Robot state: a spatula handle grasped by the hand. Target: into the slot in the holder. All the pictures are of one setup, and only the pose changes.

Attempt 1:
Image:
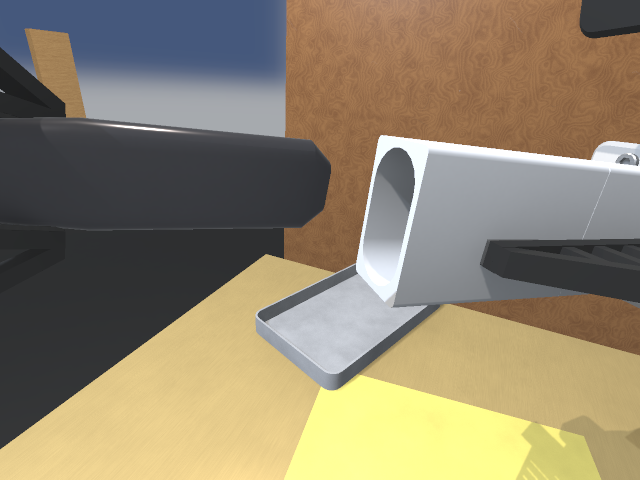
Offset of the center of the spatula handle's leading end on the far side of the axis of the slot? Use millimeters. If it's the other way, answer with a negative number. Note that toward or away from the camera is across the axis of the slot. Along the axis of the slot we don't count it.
14
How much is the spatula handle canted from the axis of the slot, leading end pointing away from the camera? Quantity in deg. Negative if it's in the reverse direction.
4
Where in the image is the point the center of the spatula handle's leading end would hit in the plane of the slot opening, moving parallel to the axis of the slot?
(350, 188)

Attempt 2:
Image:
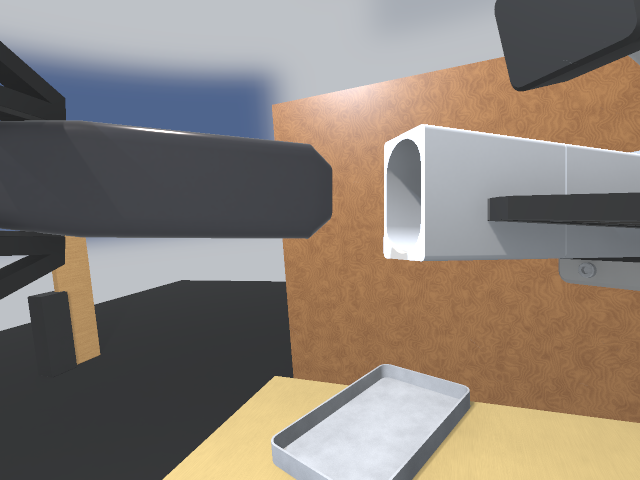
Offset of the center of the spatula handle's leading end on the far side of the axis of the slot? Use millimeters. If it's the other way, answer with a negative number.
0
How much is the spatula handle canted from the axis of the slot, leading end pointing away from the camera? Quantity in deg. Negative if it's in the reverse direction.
0
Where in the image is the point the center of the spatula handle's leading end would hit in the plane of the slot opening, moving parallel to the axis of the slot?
(402, 196)

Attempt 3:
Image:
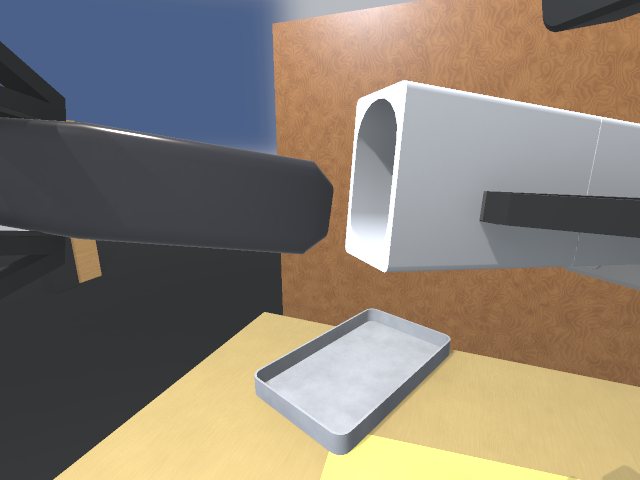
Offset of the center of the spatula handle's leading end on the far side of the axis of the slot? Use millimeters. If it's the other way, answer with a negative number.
14
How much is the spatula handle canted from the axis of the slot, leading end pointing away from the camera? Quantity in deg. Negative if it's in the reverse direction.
0
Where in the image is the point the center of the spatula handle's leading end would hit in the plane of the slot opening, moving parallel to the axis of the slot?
(334, 211)

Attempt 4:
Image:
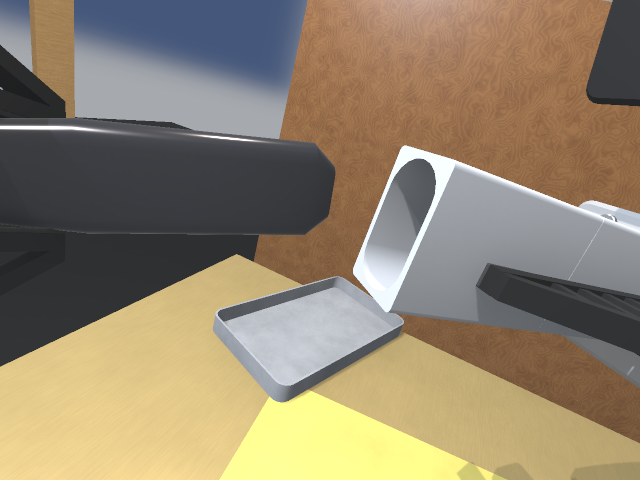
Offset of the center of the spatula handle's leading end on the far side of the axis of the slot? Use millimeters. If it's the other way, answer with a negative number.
12
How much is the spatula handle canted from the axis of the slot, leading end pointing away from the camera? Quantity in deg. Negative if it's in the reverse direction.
-2
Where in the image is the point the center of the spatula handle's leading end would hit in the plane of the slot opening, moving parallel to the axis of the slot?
(365, 202)

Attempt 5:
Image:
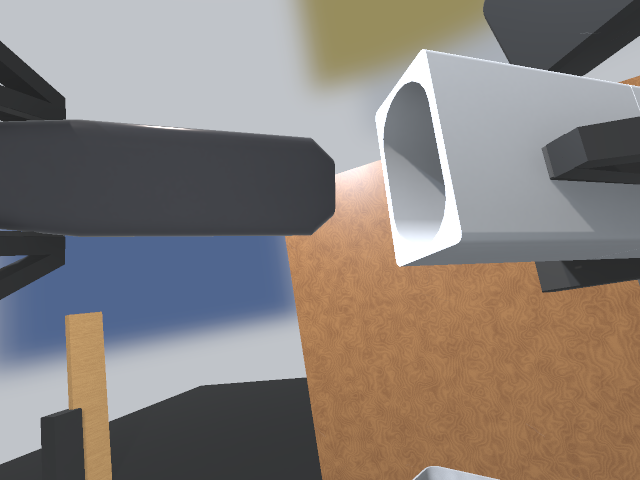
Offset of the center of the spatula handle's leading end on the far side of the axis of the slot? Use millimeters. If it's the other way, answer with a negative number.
18
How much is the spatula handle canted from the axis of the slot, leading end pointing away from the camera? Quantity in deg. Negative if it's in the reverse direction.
0
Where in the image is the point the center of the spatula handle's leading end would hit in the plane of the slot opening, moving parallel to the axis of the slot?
(356, 188)

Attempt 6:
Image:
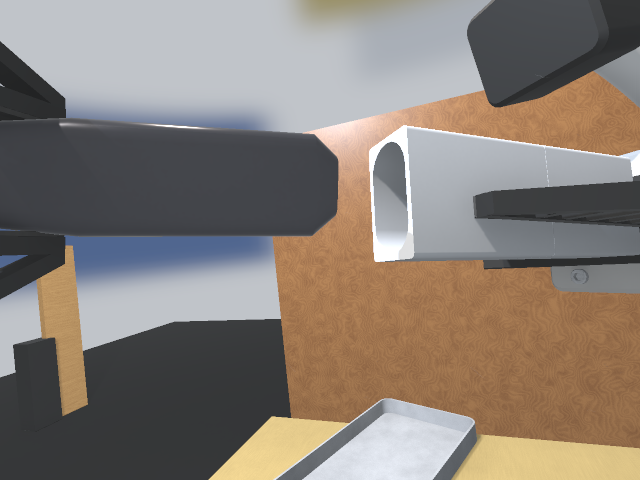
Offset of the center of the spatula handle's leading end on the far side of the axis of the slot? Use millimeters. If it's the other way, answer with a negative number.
-6
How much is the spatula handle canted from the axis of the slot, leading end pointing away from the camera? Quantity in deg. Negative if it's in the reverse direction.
-7
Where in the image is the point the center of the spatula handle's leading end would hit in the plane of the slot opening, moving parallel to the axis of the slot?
(406, 191)
